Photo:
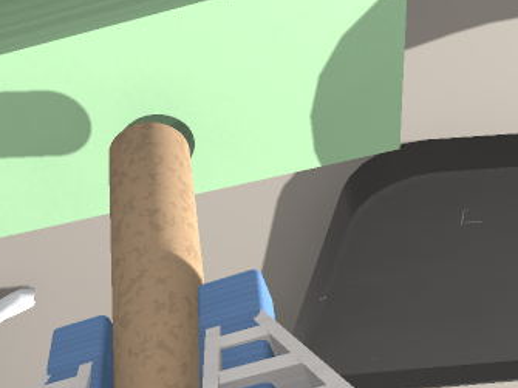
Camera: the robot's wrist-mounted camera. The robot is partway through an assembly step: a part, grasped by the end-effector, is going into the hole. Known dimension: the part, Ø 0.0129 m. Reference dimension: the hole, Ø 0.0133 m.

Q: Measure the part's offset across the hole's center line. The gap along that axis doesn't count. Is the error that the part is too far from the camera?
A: No

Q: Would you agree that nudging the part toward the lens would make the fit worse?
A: Yes

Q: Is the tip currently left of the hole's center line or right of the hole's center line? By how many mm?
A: 1.3 mm left

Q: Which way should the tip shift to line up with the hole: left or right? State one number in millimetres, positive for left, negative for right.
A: -1.3

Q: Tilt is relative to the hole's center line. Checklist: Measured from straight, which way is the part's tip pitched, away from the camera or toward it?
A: The tip is pitched 1.9° toward the camera.
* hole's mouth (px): (156, 146)
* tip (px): (149, 154)
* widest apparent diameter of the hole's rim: 77 px
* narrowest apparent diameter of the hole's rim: 61 px
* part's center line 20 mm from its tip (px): (155, 251)
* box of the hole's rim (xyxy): [118, 114, 194, 175]
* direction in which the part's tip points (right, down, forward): [-0.06, -0.85, 0.53]
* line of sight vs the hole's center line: 39.9 deg
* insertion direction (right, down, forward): [-0.07, -0.83, 0.56]

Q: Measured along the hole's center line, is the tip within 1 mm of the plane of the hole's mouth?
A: no
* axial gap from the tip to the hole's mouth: 8.0 mm
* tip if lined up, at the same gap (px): (159, 178)
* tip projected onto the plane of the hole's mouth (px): (146, 122)
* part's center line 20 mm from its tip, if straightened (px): (156, 248)
